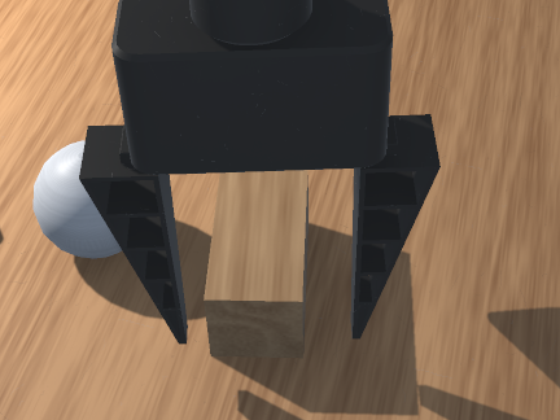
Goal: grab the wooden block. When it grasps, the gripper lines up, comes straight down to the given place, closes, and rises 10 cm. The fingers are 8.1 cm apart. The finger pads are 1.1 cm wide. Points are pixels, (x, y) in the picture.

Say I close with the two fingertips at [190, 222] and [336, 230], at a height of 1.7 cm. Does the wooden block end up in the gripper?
Yes.
